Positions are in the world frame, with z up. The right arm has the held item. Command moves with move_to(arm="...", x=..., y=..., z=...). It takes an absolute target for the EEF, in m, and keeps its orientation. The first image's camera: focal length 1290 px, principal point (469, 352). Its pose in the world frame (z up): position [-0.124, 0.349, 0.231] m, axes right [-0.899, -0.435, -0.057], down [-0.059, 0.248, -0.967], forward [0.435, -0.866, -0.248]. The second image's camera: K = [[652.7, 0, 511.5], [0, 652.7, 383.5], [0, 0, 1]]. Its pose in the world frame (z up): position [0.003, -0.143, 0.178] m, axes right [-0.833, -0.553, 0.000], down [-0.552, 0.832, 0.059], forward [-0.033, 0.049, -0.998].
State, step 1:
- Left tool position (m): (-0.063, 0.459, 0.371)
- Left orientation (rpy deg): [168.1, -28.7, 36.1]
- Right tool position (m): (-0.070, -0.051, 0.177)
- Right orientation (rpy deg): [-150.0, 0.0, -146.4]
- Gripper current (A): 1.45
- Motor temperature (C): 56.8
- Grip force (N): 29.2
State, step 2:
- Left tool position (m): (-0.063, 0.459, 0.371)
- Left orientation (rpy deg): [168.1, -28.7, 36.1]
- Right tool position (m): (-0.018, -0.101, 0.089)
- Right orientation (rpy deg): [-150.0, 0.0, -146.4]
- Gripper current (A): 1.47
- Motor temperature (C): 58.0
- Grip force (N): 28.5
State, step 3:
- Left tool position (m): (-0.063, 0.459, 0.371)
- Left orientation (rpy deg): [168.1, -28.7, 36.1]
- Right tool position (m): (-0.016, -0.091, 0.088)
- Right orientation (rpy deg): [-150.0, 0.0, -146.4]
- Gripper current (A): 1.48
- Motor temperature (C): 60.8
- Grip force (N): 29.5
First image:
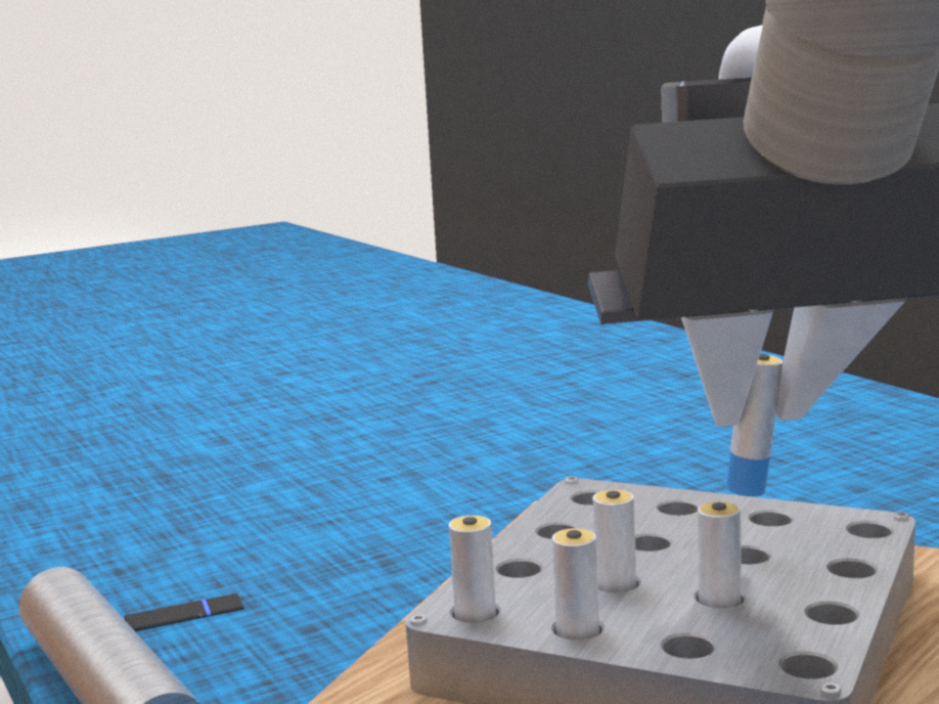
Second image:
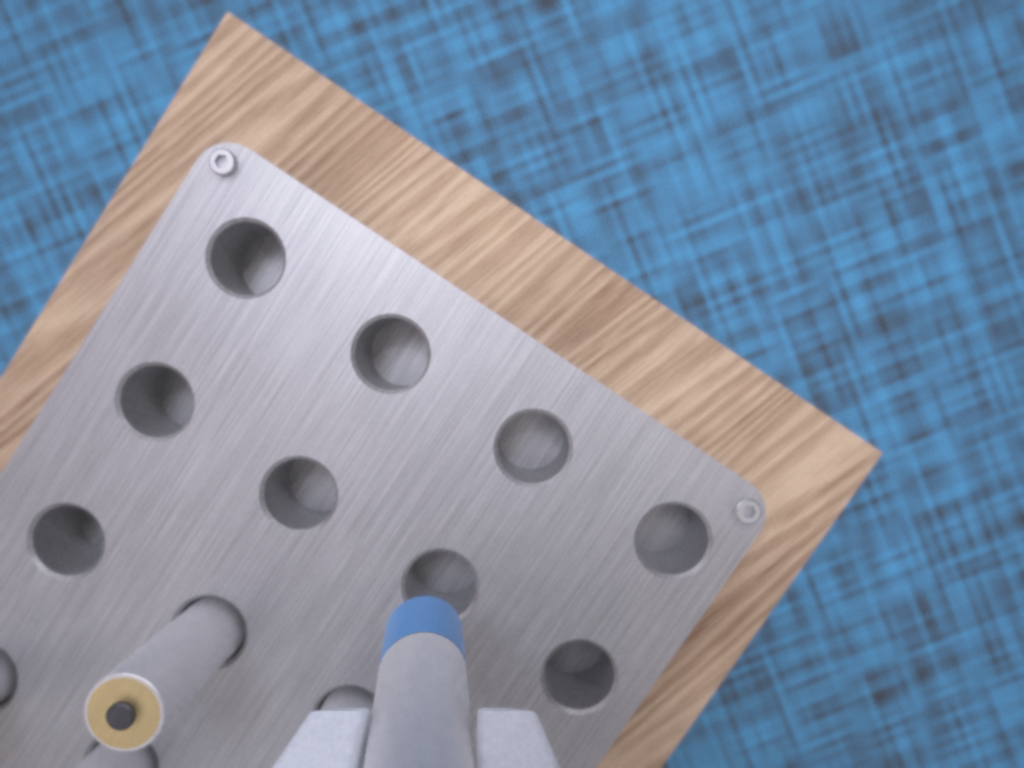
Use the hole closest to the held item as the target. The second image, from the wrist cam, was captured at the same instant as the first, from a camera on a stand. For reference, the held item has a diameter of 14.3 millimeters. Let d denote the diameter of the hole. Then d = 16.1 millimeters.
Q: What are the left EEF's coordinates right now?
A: (-0.063, 0.459, 0.371)

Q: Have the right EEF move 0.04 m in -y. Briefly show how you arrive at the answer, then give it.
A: Now at (-0.016, -0.091, 0.088)
Move by (0.000, -0.040, 0.000)
x: -0.016 + 0.000 = -0.016
y: -0.091 - 0.040 = -0.131
z: 0.088 + 0.000 = 0.088
Answer: move_to(arm="right", x=-0.016, y=-0.131, z=0.088)
